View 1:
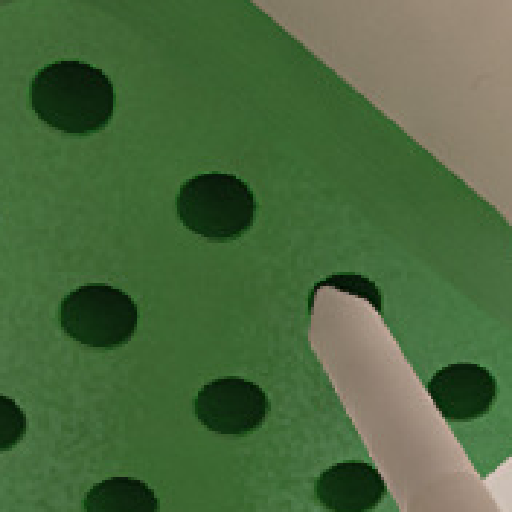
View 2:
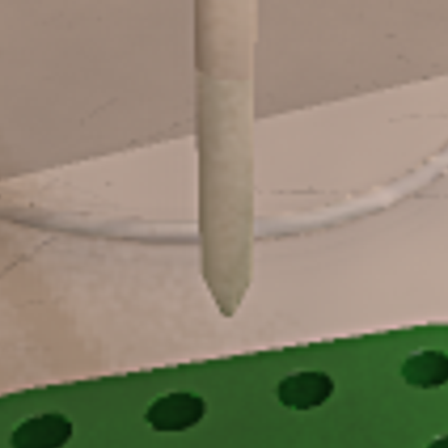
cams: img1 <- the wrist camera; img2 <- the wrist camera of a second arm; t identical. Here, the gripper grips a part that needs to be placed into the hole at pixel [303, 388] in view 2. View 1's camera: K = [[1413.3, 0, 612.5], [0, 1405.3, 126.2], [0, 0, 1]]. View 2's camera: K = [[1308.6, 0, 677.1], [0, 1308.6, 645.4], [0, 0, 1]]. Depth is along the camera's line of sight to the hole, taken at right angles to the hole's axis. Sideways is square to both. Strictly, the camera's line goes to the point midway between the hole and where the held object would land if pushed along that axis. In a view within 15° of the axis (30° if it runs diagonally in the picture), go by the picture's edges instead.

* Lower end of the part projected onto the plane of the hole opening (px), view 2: [246, 375]
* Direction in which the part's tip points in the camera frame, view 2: [-0.21, 0.75, 0.63]
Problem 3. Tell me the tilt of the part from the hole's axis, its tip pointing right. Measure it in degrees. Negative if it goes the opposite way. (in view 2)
-14
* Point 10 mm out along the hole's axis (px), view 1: [346, 344]
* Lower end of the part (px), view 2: [227, 313]
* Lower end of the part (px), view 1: [324, 294]
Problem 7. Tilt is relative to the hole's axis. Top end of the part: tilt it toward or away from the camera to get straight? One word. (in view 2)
toward
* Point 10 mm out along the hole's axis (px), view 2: [293, 349]
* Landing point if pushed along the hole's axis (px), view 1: [323, 236]
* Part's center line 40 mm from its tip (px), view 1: [433, 482]
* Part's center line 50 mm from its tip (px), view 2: [224, 33]
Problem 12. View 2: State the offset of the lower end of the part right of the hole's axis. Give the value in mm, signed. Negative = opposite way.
-9.9
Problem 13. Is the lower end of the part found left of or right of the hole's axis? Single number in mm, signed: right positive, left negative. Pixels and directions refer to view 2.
-9.9
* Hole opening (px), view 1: [345, 305]
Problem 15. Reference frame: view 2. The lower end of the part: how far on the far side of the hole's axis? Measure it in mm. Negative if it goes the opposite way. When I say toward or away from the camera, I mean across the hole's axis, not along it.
7.0
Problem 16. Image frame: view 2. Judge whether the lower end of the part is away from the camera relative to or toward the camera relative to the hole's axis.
Away
